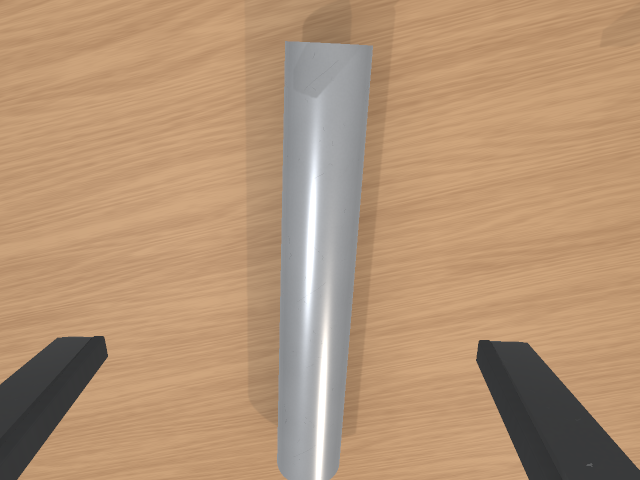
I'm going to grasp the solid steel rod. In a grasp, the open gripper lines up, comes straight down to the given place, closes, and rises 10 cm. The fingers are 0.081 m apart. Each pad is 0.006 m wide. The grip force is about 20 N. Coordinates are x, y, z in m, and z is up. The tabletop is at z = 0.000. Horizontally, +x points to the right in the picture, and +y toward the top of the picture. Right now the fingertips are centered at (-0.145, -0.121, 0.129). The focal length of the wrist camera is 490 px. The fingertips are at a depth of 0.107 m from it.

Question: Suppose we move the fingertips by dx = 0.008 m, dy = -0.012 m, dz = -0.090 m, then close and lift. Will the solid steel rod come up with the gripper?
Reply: No

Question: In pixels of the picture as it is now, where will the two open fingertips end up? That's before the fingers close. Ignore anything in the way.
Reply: (230, 244) and (433, 245)

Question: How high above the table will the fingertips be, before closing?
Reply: 0.038 m
